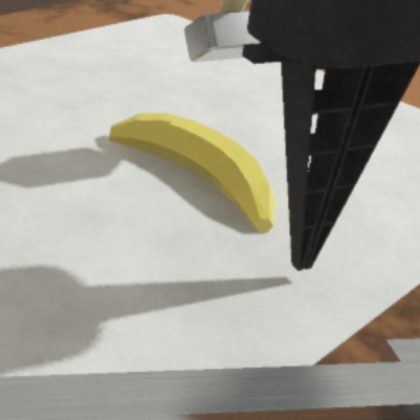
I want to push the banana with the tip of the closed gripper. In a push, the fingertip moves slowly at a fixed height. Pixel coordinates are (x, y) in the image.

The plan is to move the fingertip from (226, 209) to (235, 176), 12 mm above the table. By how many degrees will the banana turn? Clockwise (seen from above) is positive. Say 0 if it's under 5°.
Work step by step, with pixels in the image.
In the image, it goes mostly up.
The center of mass is at (200, 155).
The push's line passes right of the center of mass.
Pushing up, right of the center of mass, turns it counterclockwise.
Answer: -16
